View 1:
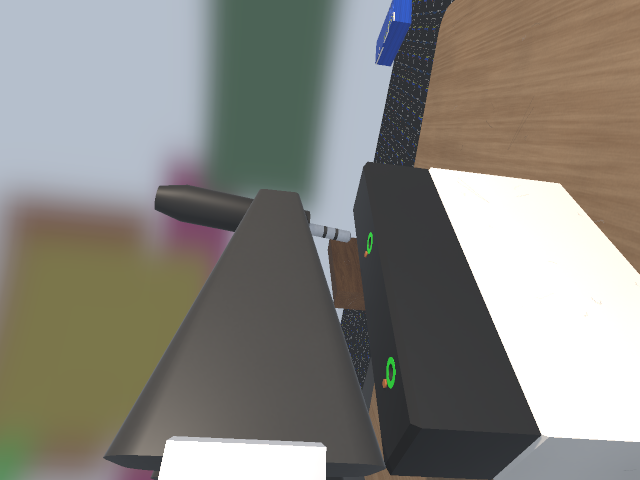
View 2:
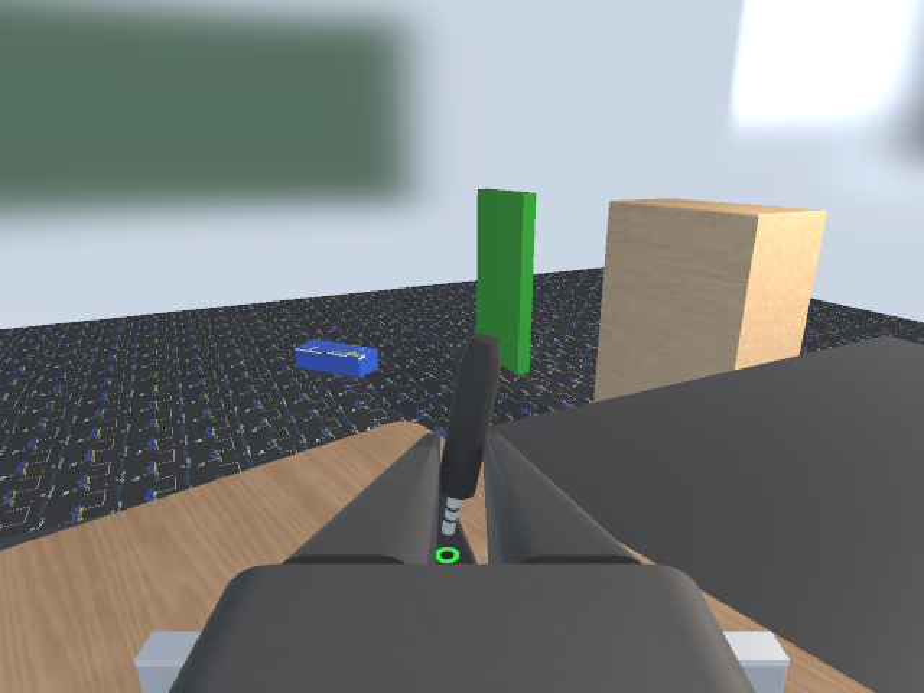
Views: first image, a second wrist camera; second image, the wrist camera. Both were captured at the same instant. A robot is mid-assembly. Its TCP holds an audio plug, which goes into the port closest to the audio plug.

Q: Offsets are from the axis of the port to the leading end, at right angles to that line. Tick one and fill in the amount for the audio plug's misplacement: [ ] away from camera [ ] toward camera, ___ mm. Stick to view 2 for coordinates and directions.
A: Away from camera, 1 mm
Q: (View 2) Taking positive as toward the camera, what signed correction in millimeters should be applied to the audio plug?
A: +1 mm
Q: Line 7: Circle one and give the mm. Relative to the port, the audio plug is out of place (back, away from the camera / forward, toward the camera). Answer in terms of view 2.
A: Back, away from the camera, 1 mm
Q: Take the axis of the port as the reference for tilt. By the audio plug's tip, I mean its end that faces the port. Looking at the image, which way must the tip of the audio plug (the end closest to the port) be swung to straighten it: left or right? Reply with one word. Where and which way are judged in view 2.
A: right
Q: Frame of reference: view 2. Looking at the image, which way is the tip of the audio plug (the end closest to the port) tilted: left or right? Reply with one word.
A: left
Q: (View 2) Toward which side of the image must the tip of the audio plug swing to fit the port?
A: Right
